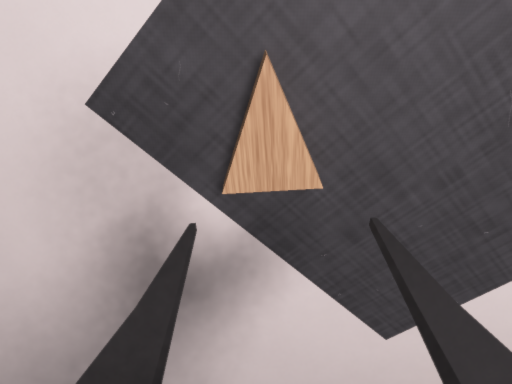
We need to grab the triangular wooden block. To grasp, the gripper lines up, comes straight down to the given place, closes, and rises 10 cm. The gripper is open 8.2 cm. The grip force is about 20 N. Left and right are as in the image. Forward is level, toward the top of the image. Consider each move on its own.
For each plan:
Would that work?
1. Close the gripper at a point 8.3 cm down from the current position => Yes
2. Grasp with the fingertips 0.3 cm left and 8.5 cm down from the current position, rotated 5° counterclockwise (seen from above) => Yes
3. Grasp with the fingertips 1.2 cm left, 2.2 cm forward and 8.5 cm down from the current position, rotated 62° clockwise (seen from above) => No
